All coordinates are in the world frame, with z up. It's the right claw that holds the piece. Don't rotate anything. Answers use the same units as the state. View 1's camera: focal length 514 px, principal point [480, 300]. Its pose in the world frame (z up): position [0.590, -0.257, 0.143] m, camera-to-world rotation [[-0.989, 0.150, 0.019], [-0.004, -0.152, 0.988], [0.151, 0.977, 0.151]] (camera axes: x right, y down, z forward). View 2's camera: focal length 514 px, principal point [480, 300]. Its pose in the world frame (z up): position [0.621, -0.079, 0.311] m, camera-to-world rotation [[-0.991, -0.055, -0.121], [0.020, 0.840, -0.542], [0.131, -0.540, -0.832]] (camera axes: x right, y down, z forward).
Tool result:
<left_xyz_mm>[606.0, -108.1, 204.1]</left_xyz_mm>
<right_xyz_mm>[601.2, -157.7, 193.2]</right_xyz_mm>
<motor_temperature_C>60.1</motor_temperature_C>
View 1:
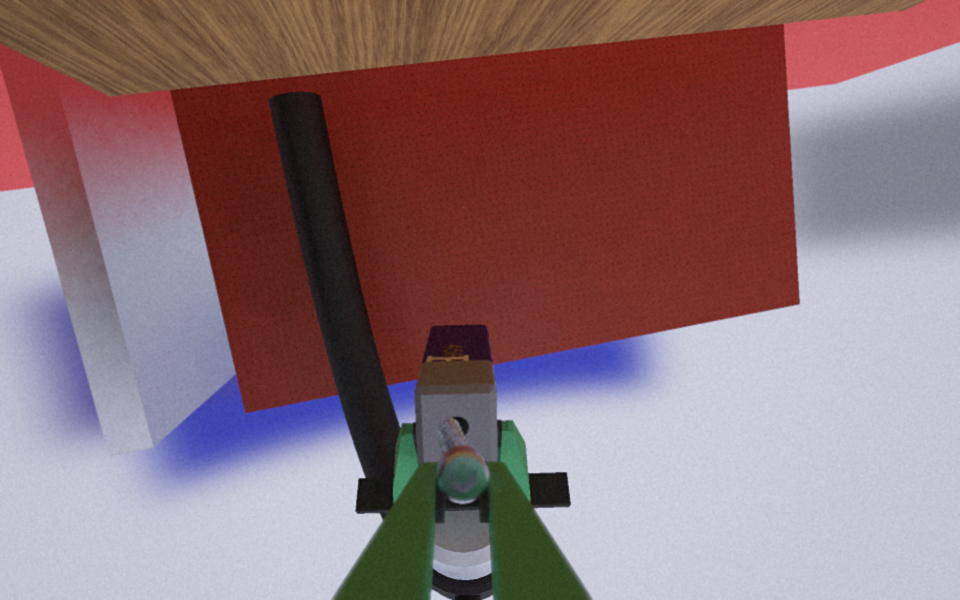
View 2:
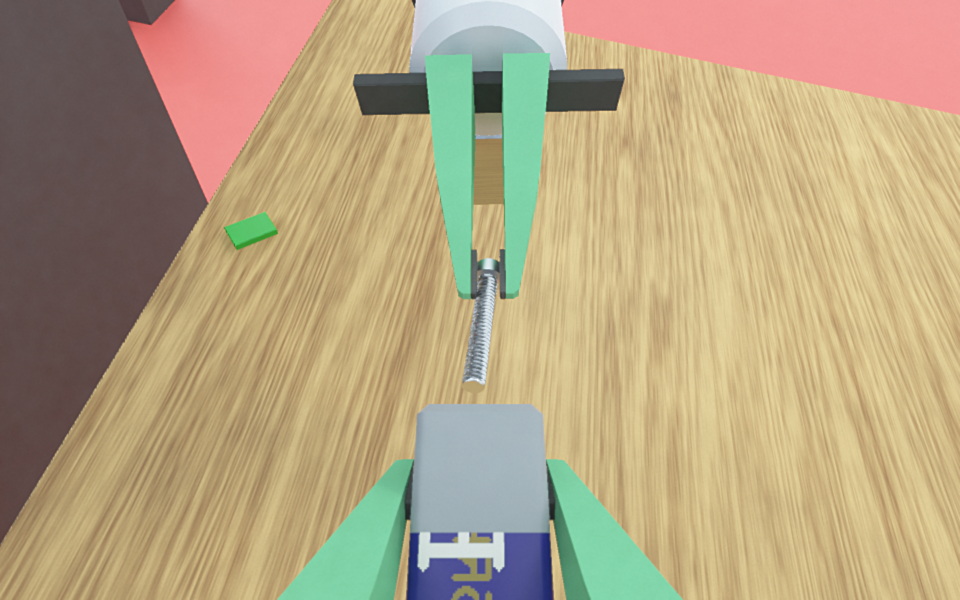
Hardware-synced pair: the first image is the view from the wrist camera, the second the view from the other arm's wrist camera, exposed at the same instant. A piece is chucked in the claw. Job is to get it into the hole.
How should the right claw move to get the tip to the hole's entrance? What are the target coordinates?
[600.1, -145.1, 198.3]

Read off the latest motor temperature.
60.1 C
